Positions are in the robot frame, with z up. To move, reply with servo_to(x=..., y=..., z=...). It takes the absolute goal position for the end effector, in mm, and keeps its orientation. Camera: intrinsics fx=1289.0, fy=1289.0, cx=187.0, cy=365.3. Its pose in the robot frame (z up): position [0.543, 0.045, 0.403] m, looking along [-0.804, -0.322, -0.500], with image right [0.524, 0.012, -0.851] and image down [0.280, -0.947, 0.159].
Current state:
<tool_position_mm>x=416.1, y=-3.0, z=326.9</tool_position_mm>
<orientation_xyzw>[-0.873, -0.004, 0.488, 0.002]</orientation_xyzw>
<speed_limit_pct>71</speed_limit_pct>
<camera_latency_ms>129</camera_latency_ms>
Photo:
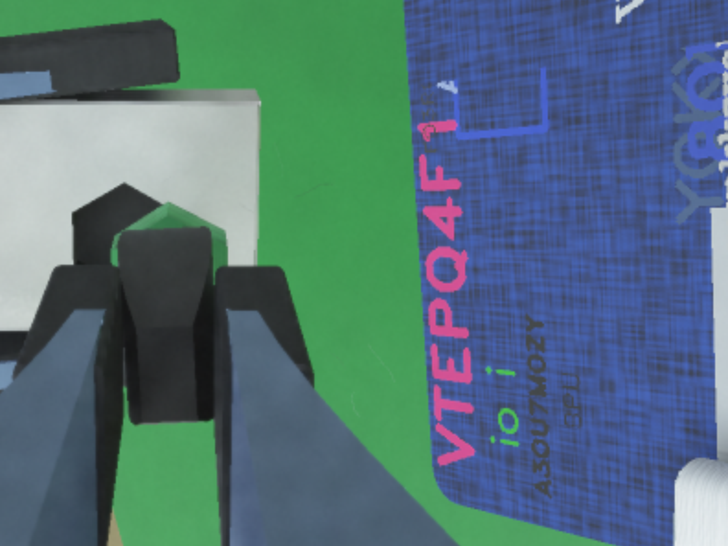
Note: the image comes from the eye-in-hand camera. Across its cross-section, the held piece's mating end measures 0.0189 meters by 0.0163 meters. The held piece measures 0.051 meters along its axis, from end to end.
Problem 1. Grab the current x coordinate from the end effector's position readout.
416.1
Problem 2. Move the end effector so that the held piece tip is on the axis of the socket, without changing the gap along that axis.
servo_to(x=412.2, y=-2.9, z=333.3)
